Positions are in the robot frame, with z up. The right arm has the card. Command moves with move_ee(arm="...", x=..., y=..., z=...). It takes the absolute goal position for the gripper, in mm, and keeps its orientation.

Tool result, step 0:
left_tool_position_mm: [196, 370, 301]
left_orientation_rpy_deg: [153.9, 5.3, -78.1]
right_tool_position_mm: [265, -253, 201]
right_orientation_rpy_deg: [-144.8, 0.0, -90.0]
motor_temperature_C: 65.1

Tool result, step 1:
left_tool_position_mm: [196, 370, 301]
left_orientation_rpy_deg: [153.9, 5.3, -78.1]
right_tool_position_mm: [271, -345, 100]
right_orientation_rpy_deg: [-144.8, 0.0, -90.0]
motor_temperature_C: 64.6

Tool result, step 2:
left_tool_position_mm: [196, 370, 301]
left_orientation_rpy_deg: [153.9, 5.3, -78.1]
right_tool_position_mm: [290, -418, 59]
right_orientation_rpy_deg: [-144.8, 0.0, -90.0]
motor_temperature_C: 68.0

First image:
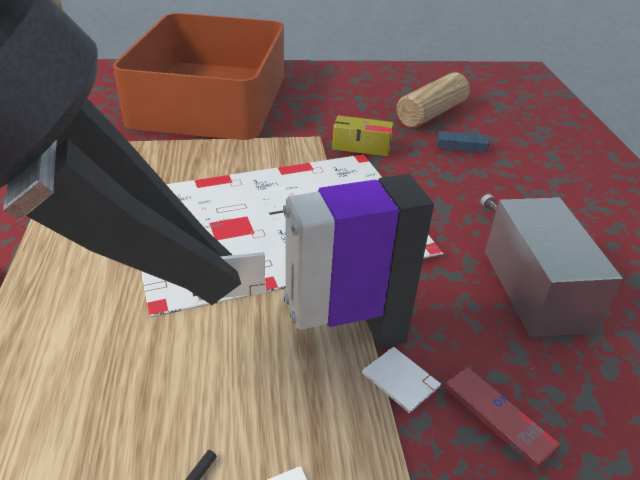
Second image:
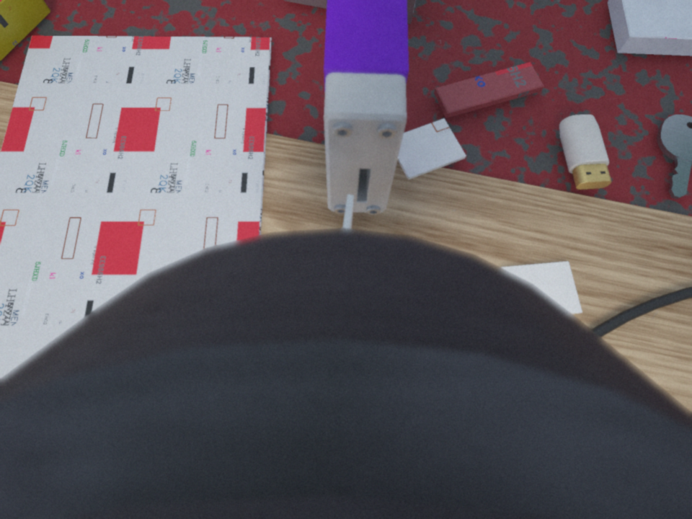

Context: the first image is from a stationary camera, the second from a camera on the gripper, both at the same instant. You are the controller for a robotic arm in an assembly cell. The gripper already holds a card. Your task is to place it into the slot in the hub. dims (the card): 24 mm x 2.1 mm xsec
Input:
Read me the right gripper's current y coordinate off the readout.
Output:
-418 mm
